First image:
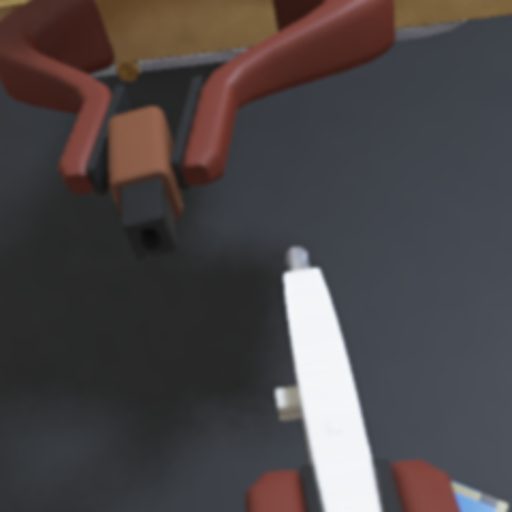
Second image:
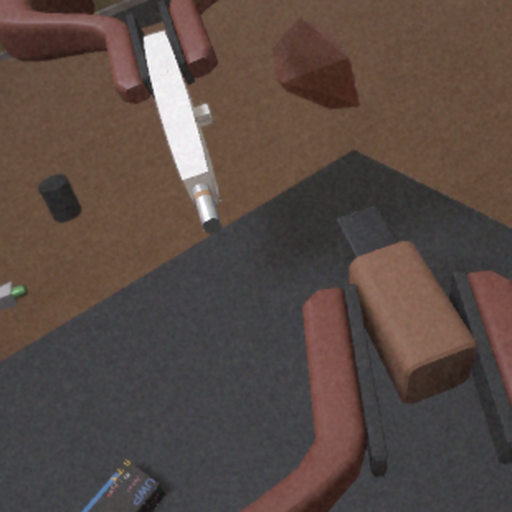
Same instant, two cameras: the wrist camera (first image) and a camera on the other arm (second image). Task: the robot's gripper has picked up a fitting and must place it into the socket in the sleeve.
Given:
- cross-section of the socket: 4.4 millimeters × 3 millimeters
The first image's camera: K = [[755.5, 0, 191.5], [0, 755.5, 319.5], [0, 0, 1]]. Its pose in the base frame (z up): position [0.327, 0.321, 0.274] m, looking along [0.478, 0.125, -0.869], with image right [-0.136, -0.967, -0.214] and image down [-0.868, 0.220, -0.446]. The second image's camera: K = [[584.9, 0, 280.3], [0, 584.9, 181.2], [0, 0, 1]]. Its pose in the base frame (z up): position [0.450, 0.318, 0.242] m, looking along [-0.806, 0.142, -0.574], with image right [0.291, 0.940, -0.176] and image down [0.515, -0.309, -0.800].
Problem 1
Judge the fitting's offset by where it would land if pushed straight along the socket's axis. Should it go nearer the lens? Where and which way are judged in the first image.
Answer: No
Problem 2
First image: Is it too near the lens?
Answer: Yes
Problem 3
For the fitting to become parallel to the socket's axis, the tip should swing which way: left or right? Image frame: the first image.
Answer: left
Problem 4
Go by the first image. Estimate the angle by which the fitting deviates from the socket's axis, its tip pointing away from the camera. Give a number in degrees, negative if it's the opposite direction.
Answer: +5
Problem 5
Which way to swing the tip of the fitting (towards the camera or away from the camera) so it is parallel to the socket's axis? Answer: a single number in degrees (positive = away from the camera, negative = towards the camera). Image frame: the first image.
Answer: -5
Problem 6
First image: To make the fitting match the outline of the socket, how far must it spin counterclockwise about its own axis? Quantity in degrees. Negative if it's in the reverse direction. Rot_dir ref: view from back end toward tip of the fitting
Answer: +4
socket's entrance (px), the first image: (150, 239)
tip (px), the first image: (296, 258)
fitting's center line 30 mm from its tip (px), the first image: (335, 449)
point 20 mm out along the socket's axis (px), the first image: (158, 350)
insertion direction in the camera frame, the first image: [-0.09, -0.76, 0.64]
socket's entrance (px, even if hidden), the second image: (355, 227)
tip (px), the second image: (212, 226)
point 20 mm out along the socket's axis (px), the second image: (306, 141)
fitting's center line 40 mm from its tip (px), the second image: (164, 64)
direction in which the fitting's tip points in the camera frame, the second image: [0.30, 0.73, -0.61]
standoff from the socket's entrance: 9.4 mm
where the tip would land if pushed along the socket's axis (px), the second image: (228, 274)
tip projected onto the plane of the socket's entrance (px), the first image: (283, 210)
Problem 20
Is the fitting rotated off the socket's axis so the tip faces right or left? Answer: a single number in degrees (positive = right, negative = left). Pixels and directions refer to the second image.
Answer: -2
